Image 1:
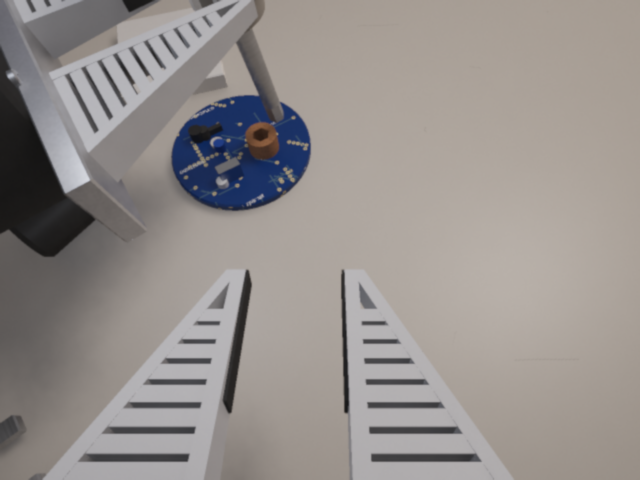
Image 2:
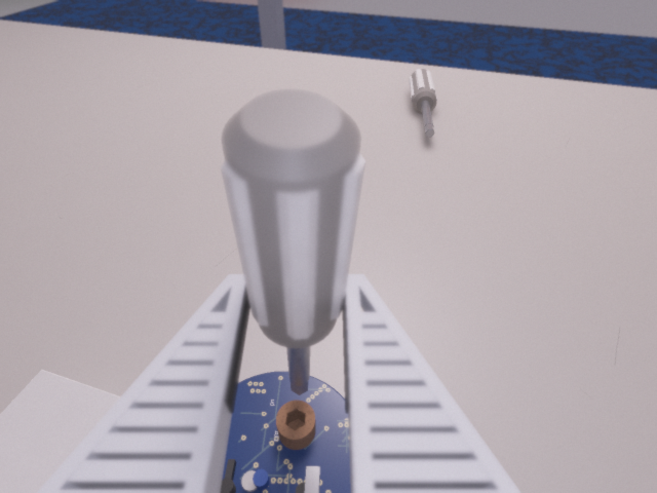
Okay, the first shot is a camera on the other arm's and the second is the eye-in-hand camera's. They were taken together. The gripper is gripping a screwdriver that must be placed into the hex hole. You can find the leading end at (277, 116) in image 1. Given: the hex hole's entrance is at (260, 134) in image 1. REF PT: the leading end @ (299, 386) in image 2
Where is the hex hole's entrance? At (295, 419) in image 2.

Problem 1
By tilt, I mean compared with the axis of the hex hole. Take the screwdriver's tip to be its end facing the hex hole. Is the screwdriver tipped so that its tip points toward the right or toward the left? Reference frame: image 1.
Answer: Its tip points toward the right.

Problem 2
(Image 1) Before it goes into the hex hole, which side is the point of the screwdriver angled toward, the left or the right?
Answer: It's angled toward the right.

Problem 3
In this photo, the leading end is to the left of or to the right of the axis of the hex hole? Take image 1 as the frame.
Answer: right

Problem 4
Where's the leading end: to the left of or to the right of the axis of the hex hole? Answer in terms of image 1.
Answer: right

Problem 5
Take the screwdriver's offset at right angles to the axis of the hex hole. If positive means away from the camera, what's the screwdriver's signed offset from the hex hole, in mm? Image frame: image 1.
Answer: +2 mm

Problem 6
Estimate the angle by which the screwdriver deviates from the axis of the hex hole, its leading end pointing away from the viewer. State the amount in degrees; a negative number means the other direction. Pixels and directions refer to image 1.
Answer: 5

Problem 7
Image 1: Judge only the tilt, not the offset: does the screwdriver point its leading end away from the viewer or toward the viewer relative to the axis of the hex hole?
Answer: away
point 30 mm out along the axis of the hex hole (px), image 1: (246, 81)
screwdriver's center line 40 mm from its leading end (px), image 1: (248, 46)
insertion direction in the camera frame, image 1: [0.03, 0.44, 0.90]
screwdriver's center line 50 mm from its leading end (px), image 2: (297, 318)
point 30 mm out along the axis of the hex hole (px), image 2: (290, 375)
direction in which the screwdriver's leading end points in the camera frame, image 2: [-0.05, 0.62, 0.78]
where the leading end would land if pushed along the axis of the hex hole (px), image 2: (300, 395)
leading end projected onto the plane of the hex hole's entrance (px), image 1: (279, 127)

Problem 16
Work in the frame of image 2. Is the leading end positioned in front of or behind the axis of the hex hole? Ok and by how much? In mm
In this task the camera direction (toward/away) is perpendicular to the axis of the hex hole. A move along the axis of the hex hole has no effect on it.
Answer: behind, 8 mm
